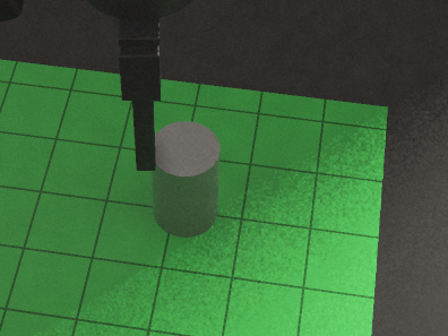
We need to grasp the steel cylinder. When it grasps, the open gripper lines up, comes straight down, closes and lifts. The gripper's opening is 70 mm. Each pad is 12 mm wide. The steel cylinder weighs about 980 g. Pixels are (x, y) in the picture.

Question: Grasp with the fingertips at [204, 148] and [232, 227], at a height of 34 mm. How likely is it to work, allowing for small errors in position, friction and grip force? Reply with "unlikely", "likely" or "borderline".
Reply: unlikely
